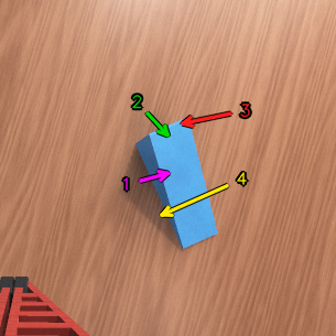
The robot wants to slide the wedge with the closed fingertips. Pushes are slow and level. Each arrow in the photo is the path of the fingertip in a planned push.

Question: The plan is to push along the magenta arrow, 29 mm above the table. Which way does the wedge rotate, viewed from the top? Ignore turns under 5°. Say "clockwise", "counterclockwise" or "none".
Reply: none
